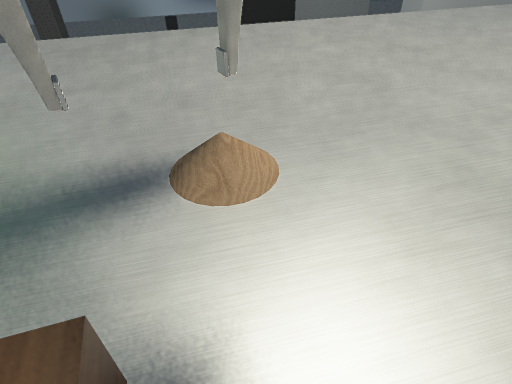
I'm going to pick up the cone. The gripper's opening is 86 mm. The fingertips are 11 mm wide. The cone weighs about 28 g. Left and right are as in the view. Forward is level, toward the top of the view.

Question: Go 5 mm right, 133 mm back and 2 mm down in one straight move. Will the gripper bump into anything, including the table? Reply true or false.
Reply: false
